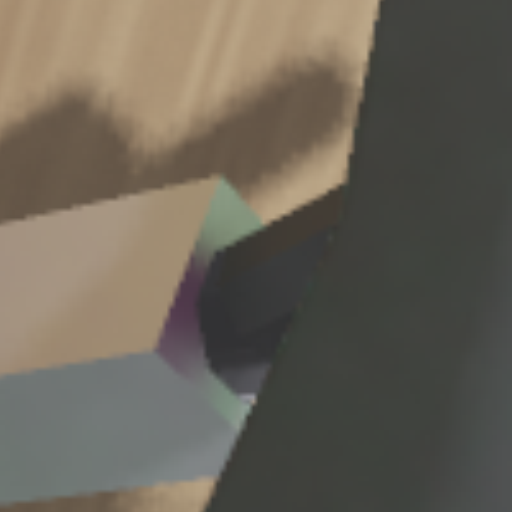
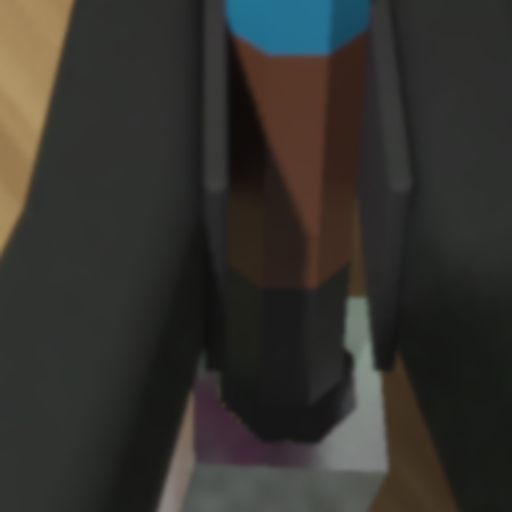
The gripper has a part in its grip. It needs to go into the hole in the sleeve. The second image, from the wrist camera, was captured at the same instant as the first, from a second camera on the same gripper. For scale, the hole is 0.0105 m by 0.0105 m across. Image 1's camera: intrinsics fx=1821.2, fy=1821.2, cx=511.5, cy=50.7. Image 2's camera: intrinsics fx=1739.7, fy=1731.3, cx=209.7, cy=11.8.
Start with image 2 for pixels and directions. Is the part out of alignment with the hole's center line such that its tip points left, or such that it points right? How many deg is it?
11 degrees right

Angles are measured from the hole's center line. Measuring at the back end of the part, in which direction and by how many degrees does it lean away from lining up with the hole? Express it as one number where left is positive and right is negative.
+11°

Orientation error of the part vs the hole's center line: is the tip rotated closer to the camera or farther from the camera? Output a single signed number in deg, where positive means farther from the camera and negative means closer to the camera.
-11

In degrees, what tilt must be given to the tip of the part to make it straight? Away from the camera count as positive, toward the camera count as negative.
+11°

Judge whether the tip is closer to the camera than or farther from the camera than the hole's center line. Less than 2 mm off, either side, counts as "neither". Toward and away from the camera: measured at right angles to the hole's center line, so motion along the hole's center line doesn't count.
neither

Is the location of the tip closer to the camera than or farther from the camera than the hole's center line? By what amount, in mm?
0.6 mm farther
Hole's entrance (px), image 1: (249, 322)
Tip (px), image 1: (264, 304)
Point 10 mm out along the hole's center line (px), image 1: (367, 301)
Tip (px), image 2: (282, 359)
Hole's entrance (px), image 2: (287, 377)
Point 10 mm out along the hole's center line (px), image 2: (309, 317)
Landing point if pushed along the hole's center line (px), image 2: (278, 367)
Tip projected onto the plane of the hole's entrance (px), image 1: (247, 307)
